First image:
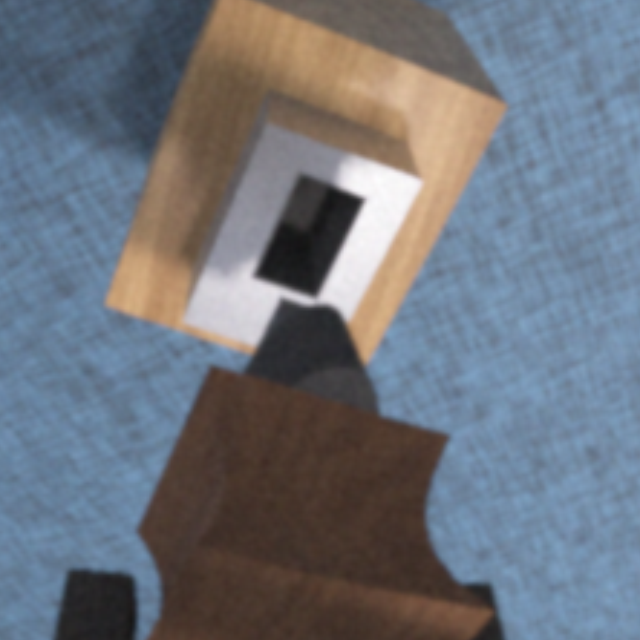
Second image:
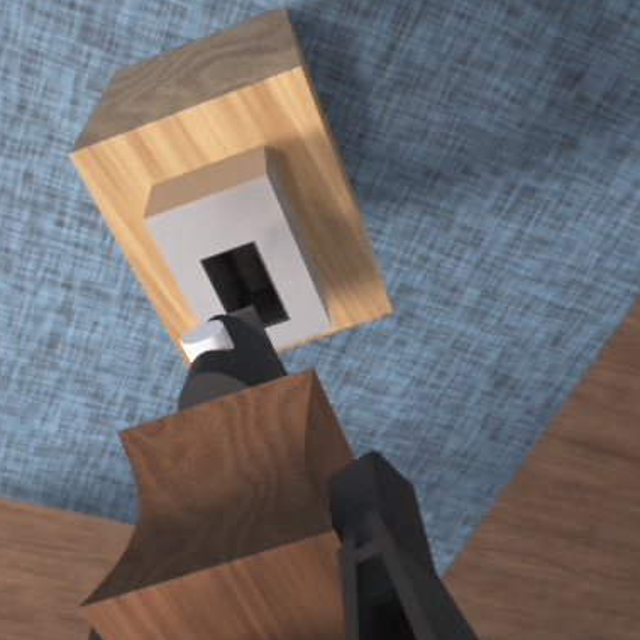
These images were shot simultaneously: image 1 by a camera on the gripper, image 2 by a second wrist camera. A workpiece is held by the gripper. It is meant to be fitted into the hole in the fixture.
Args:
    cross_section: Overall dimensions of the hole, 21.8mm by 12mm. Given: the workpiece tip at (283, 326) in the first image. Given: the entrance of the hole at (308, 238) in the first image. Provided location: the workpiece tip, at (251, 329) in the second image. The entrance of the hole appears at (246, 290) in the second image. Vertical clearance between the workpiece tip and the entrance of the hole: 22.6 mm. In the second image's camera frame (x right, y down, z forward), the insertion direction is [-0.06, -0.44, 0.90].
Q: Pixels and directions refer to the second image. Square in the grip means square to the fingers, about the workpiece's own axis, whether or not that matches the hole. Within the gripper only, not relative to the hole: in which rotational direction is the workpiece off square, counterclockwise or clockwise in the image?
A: Clockwise
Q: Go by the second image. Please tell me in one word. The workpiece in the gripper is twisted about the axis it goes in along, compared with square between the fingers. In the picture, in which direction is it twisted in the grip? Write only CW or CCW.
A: CW
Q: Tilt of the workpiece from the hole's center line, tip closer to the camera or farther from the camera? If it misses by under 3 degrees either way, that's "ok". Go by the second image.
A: ok
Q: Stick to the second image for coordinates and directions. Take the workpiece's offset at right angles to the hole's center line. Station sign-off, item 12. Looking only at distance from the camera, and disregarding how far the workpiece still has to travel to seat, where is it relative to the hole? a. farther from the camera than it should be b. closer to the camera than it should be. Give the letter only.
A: b
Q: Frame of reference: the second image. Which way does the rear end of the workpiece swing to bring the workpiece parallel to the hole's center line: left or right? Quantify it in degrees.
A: 0 degrees
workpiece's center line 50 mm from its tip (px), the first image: (288, 571)
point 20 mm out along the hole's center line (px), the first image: (311, 299)
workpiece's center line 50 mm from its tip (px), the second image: (253, 549)
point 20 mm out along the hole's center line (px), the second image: (246, 344)
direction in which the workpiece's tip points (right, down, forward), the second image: [-0.06, -0.44, 0.90]
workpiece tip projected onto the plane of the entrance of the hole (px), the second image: (249, 269)
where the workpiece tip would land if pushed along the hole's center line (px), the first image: (282, 255)
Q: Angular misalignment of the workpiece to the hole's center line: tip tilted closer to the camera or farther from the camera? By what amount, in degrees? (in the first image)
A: 0 degrees
